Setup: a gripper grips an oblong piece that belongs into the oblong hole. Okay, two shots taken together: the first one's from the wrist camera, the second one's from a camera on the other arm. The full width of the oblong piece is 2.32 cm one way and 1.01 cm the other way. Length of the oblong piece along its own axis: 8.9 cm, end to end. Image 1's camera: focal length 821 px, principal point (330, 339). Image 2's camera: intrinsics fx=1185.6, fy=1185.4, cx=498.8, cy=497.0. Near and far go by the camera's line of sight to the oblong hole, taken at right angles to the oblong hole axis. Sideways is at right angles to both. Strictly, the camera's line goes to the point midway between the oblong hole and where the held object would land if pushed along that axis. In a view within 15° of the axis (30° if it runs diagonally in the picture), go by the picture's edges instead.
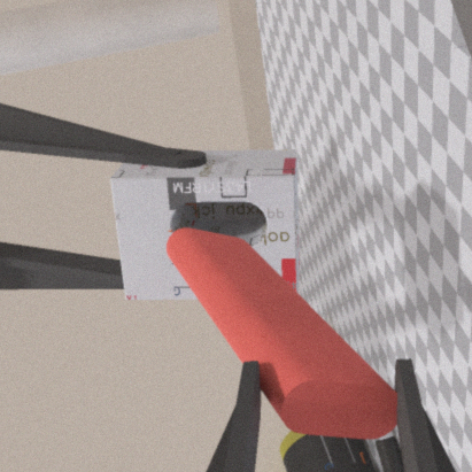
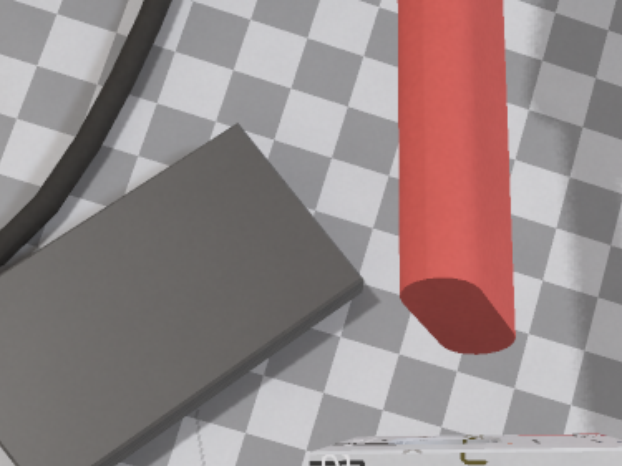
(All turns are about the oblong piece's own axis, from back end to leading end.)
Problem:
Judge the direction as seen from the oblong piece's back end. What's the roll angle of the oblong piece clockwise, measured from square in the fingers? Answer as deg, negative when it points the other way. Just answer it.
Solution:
19
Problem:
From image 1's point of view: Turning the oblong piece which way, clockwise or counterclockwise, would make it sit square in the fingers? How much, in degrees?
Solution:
Counterclockwise, 19°
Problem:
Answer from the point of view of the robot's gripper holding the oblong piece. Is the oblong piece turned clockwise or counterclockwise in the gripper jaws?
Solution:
Clockwise
